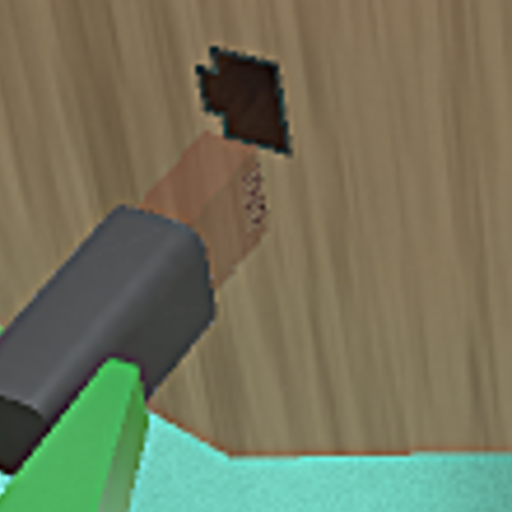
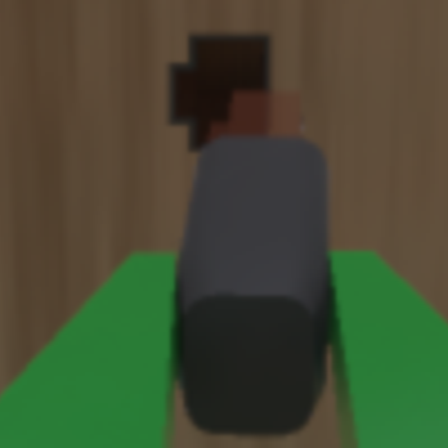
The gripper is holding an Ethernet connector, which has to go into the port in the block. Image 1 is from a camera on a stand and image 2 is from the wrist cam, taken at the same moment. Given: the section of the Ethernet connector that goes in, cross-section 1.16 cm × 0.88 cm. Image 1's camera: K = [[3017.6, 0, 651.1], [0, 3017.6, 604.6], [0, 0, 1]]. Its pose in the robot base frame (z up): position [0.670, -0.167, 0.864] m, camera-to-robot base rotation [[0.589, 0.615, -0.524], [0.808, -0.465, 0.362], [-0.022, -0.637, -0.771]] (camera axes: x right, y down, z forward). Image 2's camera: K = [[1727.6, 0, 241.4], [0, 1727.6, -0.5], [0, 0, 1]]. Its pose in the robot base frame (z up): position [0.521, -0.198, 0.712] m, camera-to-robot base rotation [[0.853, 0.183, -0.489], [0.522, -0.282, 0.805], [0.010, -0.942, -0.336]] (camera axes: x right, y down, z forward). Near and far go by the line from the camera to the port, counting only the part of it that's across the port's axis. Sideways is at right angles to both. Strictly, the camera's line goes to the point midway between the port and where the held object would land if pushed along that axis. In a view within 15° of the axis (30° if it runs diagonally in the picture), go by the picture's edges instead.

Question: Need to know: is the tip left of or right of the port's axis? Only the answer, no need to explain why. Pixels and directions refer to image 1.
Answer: Right
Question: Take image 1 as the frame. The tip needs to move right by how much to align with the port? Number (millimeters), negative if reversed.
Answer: -3.7
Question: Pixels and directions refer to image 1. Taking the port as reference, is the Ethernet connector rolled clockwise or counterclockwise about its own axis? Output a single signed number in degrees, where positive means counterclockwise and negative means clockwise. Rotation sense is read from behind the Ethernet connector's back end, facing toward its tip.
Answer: 1
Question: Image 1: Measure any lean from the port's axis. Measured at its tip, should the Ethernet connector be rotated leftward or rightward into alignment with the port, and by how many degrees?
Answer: Leftward, 4°
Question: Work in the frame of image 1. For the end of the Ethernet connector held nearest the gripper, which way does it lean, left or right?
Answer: left
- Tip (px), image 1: [237, 179]
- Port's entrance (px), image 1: [251, 101]
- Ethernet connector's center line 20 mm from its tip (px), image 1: [141, 291]
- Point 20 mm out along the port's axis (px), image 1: [167, 217]
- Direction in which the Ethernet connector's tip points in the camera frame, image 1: [0.42, -0.67, 0.60]
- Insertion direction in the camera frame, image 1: [0.37, -0.72, 0.58]
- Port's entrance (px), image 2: [229, 94]
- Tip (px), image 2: [267, 146]
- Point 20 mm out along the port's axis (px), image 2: [230, 176]
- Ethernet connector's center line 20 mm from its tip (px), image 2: [260, 230]
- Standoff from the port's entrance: 11.0 mm
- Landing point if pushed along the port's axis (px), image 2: [265, 102]
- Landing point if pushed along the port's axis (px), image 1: [282, 116]
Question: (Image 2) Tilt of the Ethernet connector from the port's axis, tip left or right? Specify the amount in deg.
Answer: 3° right
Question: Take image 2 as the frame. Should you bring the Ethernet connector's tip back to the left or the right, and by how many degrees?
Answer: The left, 3°
